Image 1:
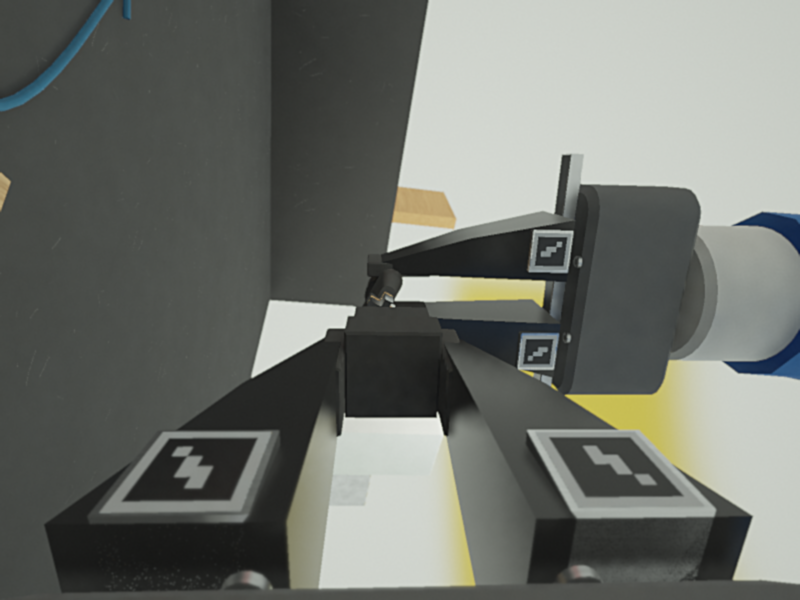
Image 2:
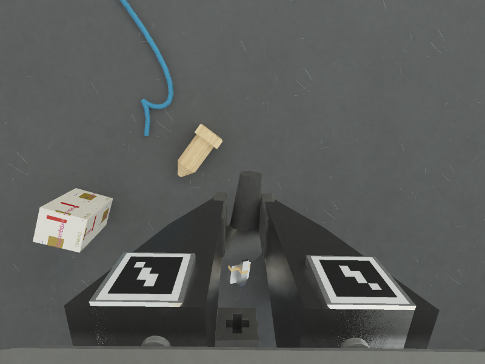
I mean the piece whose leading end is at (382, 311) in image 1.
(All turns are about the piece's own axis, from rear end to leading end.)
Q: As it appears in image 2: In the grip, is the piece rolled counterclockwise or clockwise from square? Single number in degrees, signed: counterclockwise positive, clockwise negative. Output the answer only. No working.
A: 29
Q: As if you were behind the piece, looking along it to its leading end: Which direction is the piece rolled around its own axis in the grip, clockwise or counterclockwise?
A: Counterclockwise
